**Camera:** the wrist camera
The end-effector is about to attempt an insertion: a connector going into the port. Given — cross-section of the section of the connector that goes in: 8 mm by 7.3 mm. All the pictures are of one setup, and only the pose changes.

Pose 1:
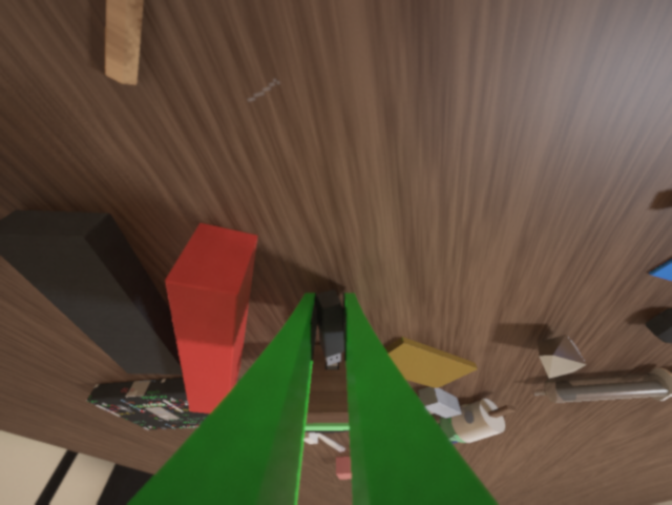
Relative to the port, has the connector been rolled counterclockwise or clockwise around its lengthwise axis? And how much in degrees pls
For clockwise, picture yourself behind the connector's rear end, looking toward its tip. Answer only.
counterclockwise, 19.3°
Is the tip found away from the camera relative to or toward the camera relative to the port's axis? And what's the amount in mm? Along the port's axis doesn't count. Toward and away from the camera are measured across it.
0 mm
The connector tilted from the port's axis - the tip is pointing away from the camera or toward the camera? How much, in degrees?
toward, 2.8°
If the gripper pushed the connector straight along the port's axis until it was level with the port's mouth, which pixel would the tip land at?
(332, 363)
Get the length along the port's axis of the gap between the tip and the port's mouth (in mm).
7 mm

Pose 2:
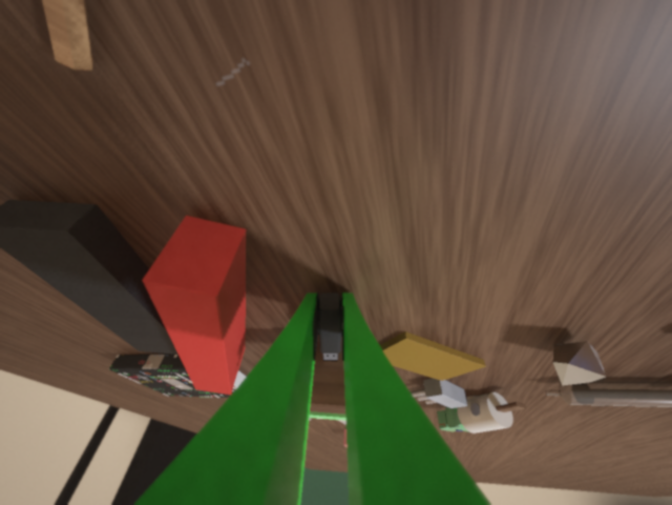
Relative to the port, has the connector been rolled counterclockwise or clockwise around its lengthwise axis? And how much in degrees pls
counterclockwise, 4.6°
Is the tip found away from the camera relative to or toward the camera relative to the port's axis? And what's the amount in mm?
0 mm
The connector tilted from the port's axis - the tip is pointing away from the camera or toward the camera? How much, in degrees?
toward, 3.9°
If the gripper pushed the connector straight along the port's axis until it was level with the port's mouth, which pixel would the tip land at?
(331, 354)
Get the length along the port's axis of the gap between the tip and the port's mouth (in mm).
1 mm

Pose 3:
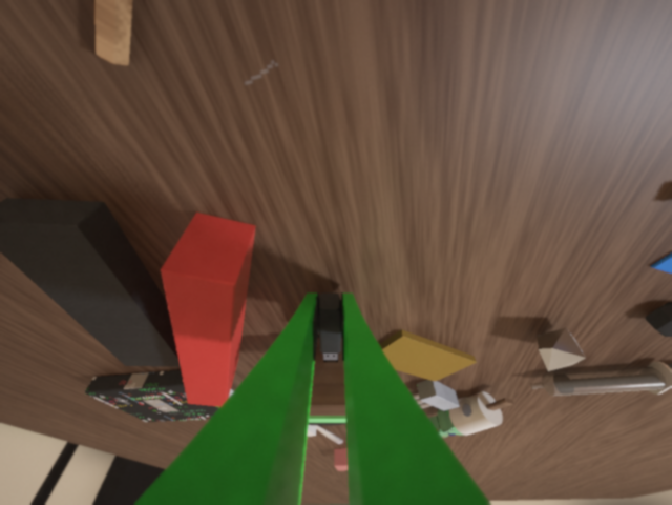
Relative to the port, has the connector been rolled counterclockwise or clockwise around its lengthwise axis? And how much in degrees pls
0.0°
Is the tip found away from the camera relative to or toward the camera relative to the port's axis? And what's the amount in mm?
0 mm
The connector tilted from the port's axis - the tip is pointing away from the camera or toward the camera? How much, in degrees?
0.0°
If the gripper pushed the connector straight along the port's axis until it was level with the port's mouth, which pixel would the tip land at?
(331, 356)
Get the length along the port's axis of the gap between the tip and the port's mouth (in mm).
2 mm

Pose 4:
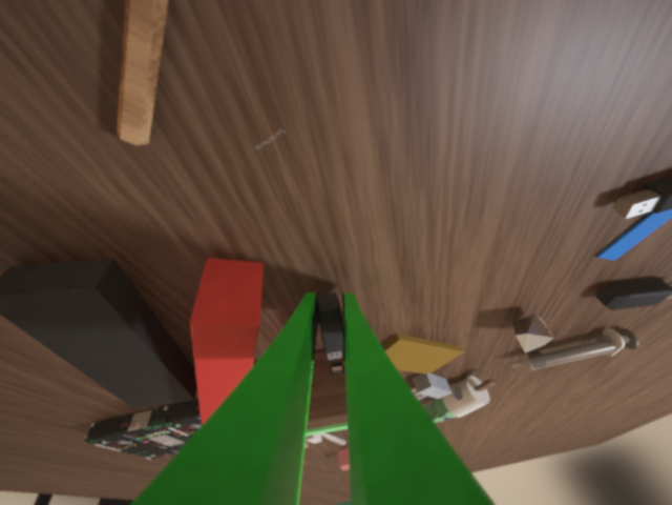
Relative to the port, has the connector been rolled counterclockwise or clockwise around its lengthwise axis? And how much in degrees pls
clockwise, 0.1°
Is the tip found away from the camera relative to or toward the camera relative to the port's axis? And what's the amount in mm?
away, 1 mm
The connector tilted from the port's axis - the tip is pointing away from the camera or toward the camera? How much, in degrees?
away, 0.8°
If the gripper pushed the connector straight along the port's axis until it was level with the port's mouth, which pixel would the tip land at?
(334, 367)
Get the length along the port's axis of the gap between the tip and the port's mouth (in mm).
19 mm

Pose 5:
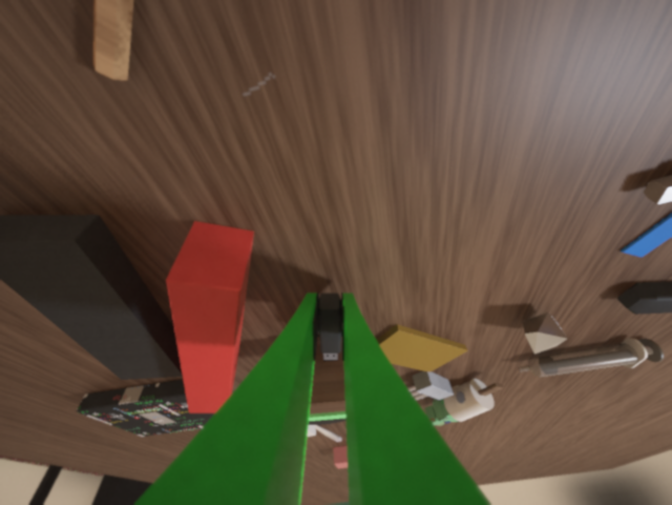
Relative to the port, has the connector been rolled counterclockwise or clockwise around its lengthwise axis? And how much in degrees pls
clockwise, 4.4°
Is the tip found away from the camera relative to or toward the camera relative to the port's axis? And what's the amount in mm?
toward, 2 mm
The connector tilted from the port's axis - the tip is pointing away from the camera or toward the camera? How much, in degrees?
0.0°
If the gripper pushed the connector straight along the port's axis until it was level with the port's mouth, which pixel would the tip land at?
(331, 358)
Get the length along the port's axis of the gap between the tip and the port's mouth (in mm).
5 mm

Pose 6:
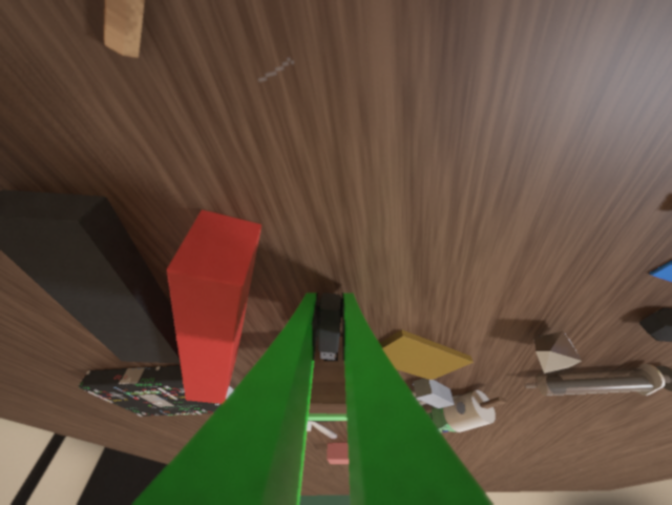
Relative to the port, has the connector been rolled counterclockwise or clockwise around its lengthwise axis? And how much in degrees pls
clockwise, 4.5°
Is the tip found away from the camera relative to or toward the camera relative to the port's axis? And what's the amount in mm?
0 mm
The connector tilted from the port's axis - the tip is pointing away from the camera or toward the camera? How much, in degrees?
toward, 0.2°
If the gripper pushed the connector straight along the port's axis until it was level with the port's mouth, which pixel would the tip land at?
(328, 354)
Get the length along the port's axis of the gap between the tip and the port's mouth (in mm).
2 mm

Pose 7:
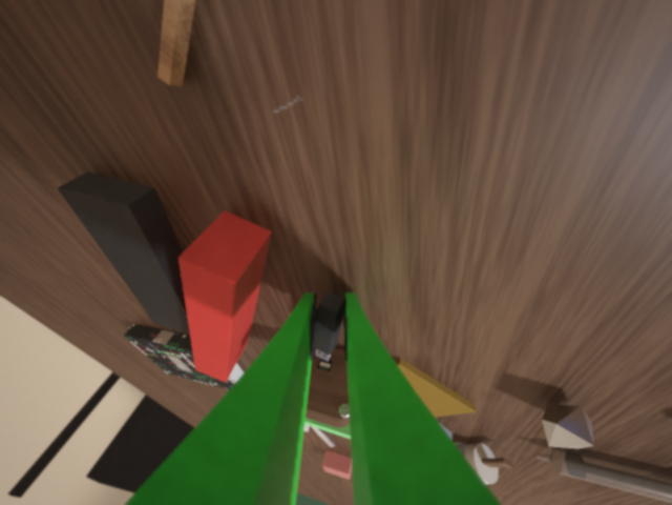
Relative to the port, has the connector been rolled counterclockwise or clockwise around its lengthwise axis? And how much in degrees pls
clockwise, 10.4°
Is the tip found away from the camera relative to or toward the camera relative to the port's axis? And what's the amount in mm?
away, 1 mm
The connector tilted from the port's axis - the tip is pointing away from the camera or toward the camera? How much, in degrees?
away, 0.6°
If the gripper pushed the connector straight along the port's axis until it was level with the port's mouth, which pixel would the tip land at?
(324, 361)
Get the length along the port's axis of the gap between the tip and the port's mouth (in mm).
12 mm

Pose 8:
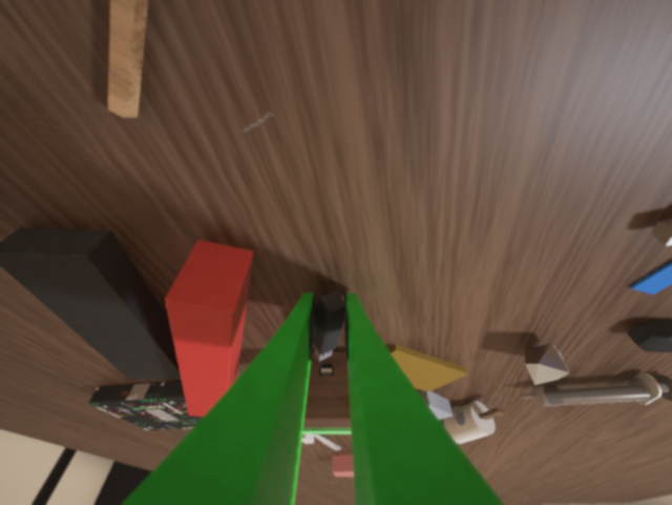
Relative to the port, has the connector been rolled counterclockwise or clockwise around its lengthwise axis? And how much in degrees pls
counterclockwise, 30.2°
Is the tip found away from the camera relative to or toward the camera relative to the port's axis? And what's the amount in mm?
away, 3 mm
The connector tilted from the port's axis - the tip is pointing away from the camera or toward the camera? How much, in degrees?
away, 2.0°
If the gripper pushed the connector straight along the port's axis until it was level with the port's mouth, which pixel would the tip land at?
(323, 364)
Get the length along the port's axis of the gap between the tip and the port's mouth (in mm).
15 mm
